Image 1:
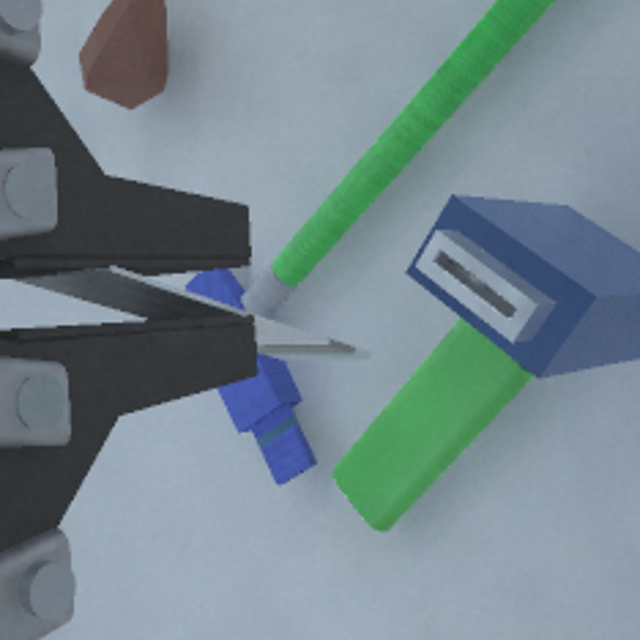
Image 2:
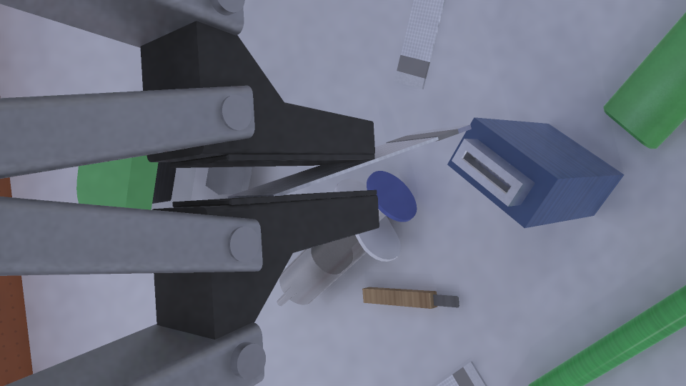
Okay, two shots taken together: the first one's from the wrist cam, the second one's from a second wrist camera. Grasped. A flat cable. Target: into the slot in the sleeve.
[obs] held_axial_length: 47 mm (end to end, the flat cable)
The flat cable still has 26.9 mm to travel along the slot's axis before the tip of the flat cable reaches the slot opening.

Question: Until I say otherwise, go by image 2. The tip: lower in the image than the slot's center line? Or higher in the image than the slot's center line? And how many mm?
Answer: Higher, 9.1 mm

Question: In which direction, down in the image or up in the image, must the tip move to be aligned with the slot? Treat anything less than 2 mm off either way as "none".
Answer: Down

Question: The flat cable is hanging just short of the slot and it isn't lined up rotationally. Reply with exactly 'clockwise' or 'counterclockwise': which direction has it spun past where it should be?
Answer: counterclockwise

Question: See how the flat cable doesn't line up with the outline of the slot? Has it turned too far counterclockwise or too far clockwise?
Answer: counterclockwise

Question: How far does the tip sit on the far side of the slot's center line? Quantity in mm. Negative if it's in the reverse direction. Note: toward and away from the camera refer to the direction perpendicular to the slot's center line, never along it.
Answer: -6.5

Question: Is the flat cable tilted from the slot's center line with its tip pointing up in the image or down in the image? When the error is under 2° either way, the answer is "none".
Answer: Up

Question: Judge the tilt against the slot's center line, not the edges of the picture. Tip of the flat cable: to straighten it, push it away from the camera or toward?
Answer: Away

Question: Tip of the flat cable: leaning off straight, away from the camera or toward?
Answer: Toward
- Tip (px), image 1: (324, 356)
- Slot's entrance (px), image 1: (473, 284)
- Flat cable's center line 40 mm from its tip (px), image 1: (113, 289)
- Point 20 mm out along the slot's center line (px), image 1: (397, 287)
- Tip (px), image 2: (443, 130)
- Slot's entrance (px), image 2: (485, 171)
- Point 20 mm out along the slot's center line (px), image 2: (436, 173)
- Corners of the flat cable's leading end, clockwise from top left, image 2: (418, 131), (470, 124), (471, 129), (419, 135)
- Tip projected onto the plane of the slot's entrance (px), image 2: (510, 133)
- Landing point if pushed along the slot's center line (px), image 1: (432, 343)

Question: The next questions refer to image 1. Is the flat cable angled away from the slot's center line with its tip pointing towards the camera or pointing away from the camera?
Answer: Away

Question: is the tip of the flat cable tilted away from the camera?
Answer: yes

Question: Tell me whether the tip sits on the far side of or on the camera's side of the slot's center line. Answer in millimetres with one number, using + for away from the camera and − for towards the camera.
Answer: 7.5
